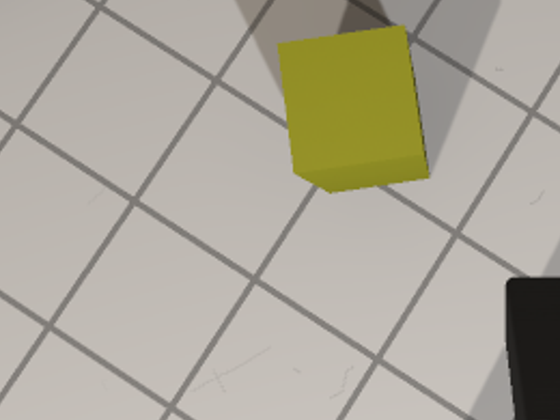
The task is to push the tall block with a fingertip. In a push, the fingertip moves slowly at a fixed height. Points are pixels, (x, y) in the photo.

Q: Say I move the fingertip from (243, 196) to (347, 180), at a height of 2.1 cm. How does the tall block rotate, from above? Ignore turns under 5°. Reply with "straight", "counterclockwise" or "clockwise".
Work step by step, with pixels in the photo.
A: In the photo, it goes mostly right.
The center of mass is at (363, 119). Projected to the push's height, it's at (367, 126).
The push's line passes below the center of mass.
Pushing right, below the center of mass, turns it counterclockwise.
Answer: counterclockwise
